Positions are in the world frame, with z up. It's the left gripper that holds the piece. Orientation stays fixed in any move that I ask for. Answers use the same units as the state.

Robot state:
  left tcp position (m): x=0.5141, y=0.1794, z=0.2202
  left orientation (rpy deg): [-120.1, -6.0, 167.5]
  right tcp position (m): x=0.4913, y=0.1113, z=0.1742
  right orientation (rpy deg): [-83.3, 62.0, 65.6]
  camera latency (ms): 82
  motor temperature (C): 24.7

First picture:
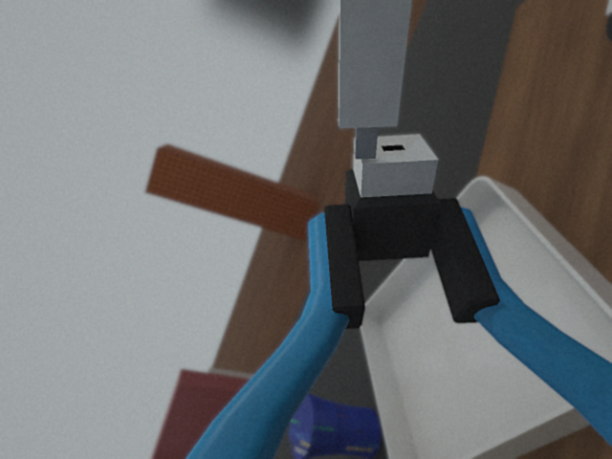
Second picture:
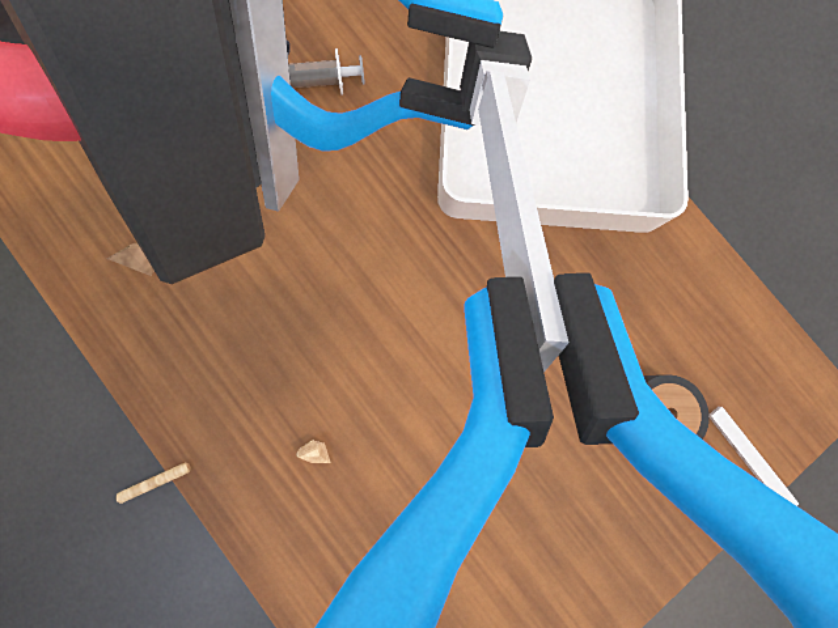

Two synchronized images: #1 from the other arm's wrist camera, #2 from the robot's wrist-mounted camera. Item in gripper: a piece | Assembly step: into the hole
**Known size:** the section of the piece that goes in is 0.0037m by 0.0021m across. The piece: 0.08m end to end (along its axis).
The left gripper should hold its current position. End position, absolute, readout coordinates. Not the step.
x=0.5141, y=0.1794, z=0.2202
